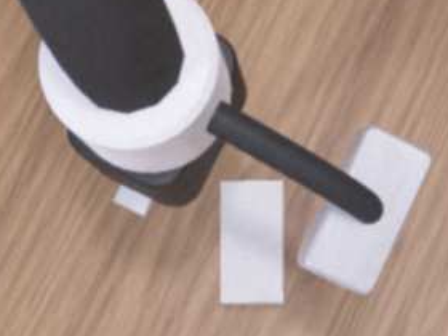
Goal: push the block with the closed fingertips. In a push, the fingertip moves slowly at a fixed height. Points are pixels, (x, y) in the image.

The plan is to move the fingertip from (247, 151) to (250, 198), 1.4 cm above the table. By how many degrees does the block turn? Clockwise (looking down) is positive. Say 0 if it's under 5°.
0
